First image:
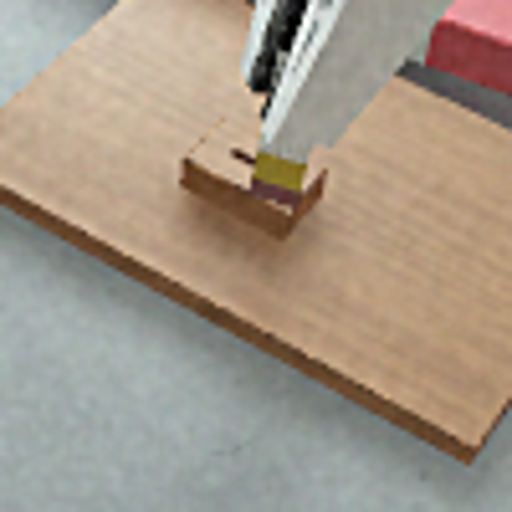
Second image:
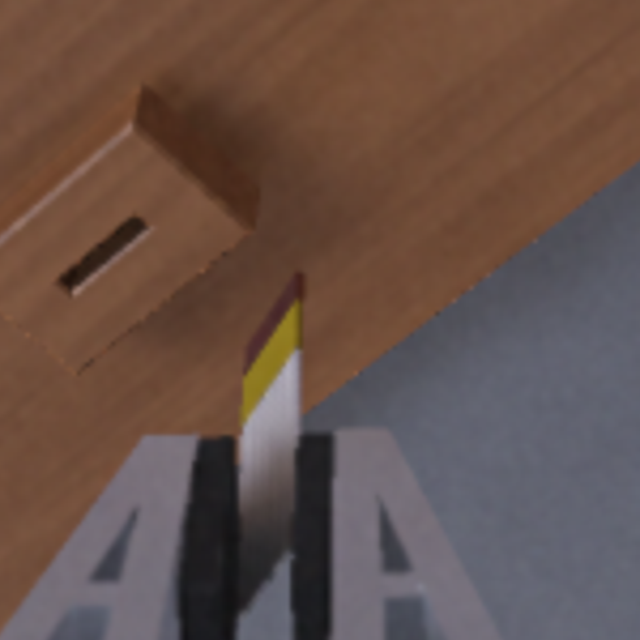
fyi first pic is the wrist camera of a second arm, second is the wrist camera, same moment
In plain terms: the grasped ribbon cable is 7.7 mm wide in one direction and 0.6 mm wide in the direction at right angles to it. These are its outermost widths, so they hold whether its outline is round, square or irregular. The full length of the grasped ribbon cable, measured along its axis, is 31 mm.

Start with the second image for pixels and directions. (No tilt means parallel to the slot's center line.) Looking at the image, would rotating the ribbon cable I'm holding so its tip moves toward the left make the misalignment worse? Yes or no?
Yes

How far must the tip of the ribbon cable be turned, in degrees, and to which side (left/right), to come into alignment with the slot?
2 degrees, right

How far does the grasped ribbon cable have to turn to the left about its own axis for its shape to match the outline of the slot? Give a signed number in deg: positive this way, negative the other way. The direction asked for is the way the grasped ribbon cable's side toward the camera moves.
-16

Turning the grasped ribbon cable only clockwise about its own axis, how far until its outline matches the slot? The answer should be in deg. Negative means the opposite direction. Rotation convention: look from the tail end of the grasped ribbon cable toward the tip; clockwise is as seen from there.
16

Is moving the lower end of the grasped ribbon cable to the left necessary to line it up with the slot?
yes

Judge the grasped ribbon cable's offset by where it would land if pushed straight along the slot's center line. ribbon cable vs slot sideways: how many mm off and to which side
13.0 mm, right

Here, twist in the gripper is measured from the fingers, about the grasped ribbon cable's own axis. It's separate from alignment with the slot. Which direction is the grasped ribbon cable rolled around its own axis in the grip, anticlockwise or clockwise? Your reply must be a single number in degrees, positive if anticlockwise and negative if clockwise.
-32

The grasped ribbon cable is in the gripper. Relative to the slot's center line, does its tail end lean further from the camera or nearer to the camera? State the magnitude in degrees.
nearer, 1°
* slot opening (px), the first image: [255, 163]
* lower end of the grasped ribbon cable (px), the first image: [272, 201]
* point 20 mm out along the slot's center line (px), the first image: [270, 70]
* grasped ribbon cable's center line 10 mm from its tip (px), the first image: [282, 156]
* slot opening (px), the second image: [103, 255]
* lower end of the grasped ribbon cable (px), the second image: [274, 311]
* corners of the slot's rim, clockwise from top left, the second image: [57, 282], [135, 216], [149, 228], [71, 294]
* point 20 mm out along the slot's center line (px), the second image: [63, 415]
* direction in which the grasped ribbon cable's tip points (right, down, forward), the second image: [-0.03, -0.54, 0.84]
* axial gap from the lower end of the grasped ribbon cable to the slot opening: 5.0 mm
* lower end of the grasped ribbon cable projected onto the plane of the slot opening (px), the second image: [278, 273]
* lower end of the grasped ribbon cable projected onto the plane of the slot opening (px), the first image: [268, 223]
